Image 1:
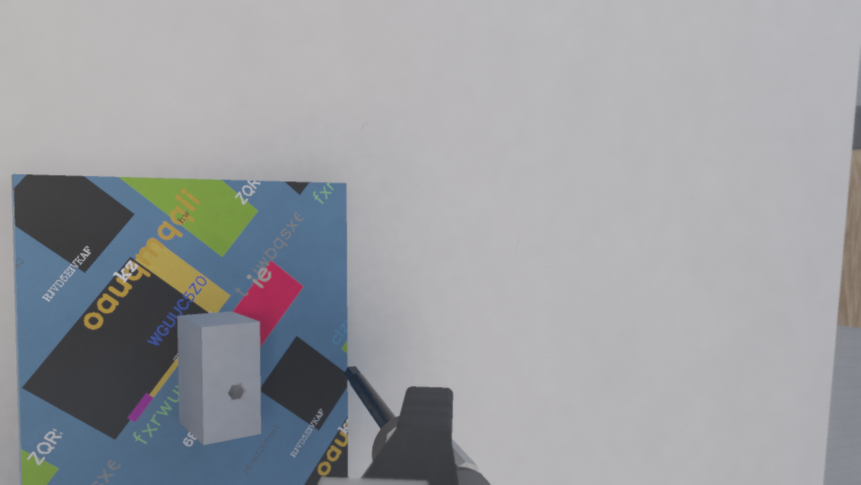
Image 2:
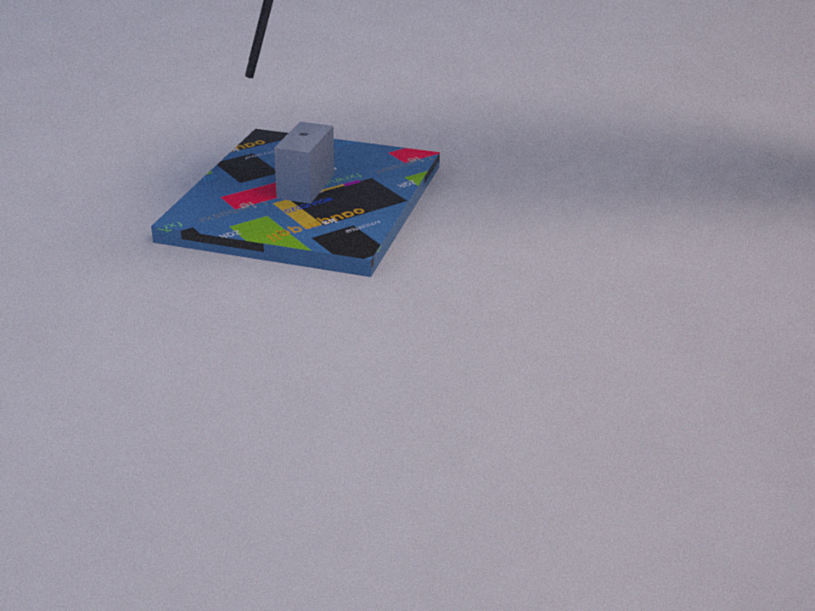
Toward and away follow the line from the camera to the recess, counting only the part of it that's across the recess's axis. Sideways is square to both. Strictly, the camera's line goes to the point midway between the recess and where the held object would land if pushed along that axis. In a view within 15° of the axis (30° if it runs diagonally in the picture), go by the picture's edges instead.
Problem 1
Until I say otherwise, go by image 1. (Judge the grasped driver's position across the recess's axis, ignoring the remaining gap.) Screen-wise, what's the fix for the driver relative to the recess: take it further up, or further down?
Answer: Take it further down on the screen.
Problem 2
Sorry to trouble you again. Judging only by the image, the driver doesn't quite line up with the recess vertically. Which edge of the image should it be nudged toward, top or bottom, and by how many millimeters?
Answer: Bottom, 23.9 mm
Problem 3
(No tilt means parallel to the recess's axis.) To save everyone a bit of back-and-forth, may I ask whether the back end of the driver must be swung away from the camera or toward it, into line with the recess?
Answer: Away
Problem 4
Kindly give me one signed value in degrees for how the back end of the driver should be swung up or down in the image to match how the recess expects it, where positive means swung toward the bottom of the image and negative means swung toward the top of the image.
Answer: -11°
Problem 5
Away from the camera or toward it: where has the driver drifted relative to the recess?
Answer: Away from it
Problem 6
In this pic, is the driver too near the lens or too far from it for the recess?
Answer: Too far
